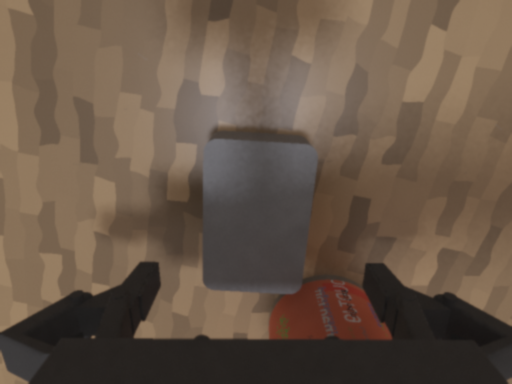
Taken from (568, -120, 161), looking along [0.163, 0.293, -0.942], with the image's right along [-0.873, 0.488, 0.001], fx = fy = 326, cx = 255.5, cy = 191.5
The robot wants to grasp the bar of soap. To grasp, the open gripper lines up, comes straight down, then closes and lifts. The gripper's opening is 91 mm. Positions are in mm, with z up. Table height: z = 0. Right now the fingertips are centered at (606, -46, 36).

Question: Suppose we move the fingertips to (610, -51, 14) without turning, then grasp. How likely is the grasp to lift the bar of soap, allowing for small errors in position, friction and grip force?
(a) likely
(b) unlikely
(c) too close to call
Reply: a
